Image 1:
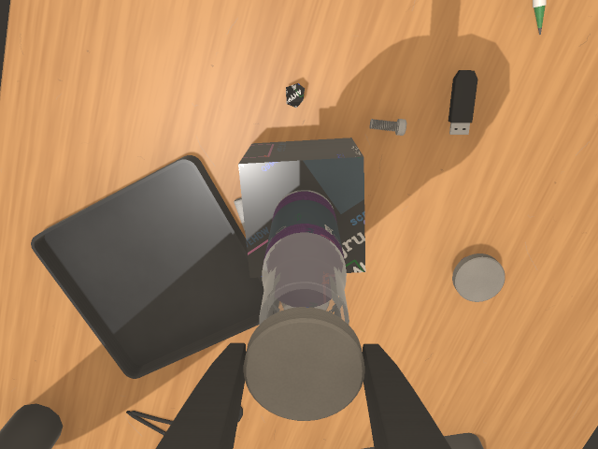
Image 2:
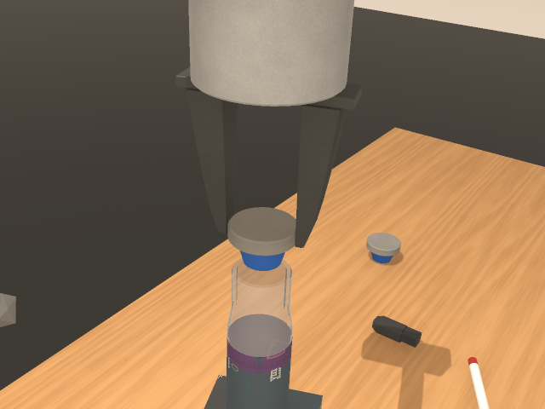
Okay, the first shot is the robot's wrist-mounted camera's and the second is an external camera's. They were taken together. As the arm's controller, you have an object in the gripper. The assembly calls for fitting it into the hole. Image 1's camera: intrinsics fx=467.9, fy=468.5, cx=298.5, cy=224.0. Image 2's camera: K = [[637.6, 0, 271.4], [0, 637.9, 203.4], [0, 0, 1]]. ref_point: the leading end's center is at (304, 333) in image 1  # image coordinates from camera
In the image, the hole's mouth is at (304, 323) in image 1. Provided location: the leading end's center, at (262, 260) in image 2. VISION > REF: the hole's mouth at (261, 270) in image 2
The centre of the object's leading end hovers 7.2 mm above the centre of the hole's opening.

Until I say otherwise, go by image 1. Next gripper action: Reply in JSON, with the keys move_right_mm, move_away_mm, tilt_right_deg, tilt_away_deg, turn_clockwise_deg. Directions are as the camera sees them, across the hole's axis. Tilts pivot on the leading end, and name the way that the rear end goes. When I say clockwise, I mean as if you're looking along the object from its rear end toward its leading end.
{"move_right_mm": 0.0, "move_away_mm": 0.0, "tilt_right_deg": 0, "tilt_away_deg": 0, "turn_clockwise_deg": 0}
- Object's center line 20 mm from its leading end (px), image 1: (304, 365)
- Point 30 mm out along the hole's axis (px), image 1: (303, 370)
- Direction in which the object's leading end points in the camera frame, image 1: [0.01, -0.32, 0.95]
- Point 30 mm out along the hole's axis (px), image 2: (263, 226)
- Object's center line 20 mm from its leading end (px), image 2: (263, 230)
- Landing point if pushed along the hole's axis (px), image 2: (261, 270)
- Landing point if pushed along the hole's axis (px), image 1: (304, 323)
